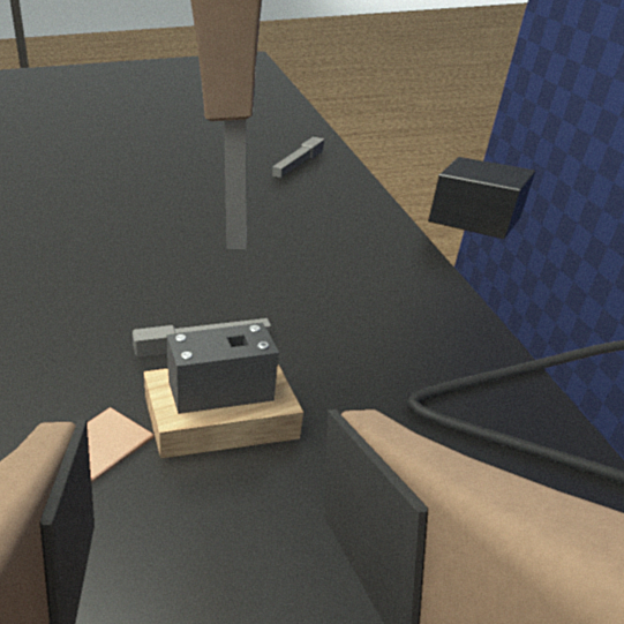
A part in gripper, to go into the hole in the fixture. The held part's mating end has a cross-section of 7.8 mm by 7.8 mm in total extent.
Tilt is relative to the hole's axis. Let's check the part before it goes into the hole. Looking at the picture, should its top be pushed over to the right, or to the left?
Right
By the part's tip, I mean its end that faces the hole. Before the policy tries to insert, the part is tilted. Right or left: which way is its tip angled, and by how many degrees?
Right, 3 degrees
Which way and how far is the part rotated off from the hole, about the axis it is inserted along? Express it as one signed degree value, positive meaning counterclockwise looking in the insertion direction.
-17°
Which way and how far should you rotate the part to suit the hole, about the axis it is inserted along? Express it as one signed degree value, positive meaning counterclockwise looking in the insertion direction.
+17°
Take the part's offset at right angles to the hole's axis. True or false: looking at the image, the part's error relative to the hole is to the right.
False
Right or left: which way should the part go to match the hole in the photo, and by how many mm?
Right, 2.5 mm
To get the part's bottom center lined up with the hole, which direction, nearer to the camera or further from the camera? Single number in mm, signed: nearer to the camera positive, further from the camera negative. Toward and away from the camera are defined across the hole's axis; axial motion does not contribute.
1.7
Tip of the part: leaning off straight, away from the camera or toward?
Toward
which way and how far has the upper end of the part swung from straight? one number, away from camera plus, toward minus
+7°
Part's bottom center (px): (236, 246)
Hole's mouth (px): (237, 340)
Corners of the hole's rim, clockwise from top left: (226, 336), (244, 334), (249, 344), (231, 347)
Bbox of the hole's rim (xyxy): [226, 334, 249, 347]
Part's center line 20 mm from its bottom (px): (236, 197)
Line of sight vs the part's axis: 70°
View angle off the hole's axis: 55°
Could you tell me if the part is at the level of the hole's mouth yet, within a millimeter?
No
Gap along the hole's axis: 45.6 mm
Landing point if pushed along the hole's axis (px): (232, 338)
